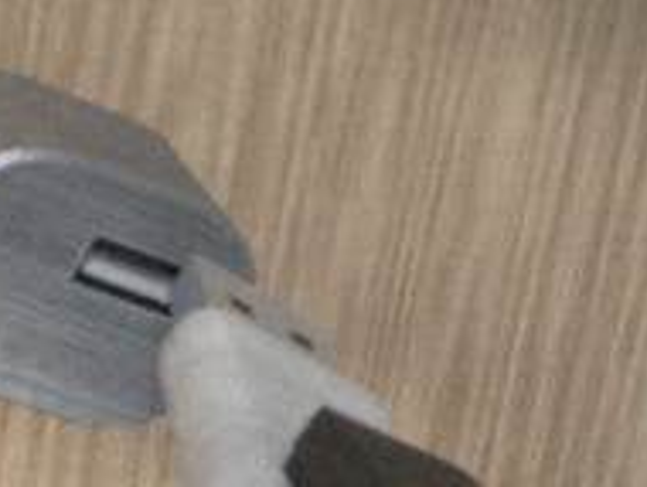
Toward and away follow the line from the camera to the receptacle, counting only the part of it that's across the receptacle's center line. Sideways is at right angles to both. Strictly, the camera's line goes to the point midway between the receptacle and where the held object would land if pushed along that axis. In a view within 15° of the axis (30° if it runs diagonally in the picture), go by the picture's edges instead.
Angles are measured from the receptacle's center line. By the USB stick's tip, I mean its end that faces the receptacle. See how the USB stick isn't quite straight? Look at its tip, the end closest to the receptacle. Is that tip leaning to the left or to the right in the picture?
Right
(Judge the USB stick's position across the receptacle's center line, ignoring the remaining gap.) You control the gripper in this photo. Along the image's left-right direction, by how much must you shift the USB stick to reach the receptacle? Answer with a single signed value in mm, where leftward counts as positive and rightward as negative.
+5.5 mm
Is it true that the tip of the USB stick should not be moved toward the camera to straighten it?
No
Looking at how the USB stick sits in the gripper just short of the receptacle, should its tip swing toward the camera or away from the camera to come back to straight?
Its tip should swing 16° toward the camera.
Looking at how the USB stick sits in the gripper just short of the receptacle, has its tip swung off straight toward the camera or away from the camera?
Its tip has swung 16° away from the camera.
